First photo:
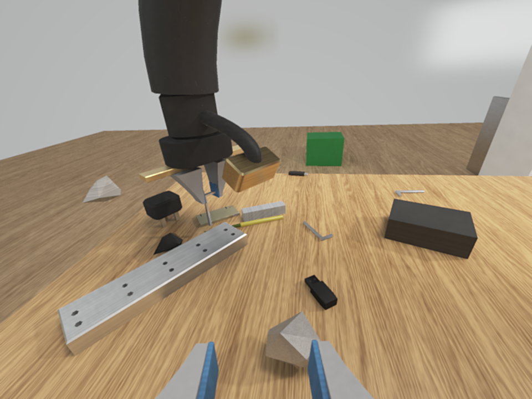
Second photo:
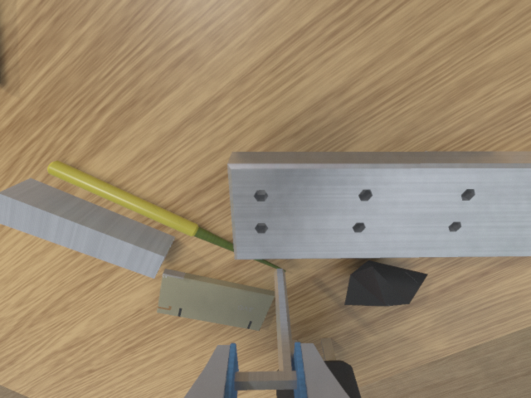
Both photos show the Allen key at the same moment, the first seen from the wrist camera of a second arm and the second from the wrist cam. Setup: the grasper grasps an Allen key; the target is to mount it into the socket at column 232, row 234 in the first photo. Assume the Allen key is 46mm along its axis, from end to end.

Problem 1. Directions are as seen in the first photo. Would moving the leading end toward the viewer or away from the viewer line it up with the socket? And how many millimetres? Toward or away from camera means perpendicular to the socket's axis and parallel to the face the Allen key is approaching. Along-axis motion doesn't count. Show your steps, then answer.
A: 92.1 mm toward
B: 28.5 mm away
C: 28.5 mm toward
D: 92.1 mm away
The first photo: leading end at (210, 225), socket at (232, 234)
The second photo: leading end at (279, 271), socket at (261, 195)
Let g be the gap along the axis, d the offset away from the first photo's camera, and s the offset to the right in the first photo
s ≈ -25.7 mm
In the first photo it looks 16.7 mm out along the axis: 0.82 g + 0.58 d + 0.03 s = 16.7
In the second photo it looks 9.2 mm across the axis (right is positive): -0.47 d - 0.88 s = 9.2
Solving: g = 1.1 mm, d = 28.5 mm
Answer: C
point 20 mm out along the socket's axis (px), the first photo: (230, 220)
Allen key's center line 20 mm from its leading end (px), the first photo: (207, 212)
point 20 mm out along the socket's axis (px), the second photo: (260, 224)
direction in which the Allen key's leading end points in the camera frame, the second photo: [-0.02, -0.45, 0.89]
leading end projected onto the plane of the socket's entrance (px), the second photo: (279, 269)
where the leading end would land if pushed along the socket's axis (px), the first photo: (210, 226)
